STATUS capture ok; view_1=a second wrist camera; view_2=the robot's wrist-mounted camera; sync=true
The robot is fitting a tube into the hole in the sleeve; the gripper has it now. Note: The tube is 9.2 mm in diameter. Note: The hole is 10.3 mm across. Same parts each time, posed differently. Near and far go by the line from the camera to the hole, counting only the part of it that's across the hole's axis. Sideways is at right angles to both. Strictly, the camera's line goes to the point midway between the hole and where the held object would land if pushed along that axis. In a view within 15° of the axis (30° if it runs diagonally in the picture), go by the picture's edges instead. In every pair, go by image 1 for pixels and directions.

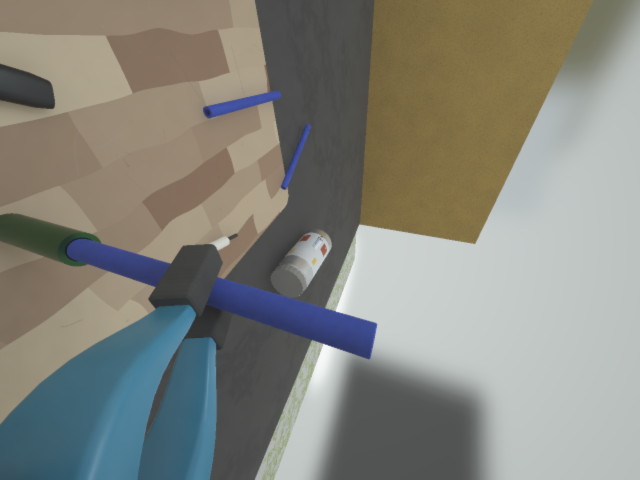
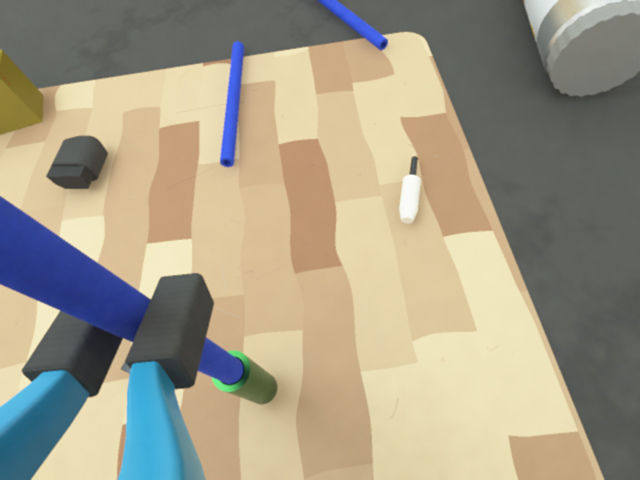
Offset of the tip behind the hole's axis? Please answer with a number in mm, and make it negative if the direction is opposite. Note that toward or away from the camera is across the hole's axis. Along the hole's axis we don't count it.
0
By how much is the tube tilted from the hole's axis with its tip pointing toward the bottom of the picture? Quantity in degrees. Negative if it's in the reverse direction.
0

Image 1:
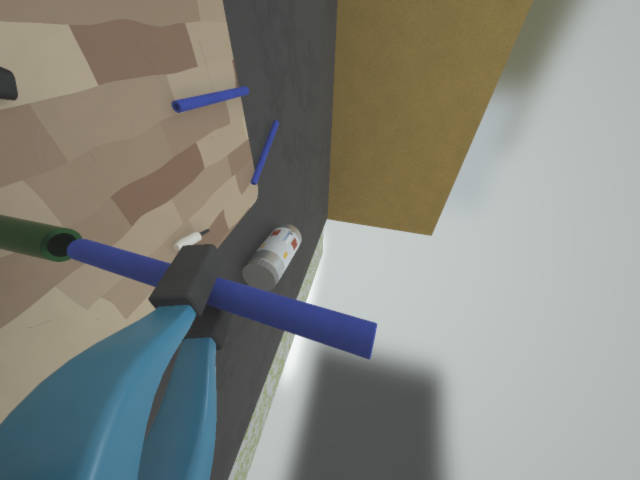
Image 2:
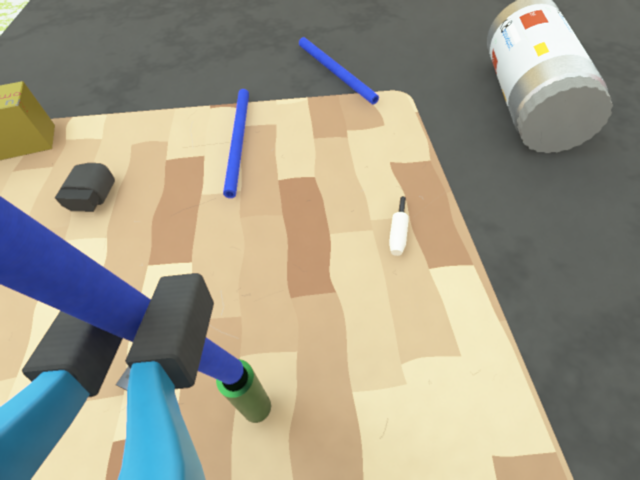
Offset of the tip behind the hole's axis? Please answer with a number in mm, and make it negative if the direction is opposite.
0
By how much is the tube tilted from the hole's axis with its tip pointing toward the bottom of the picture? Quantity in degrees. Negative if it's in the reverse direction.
-3
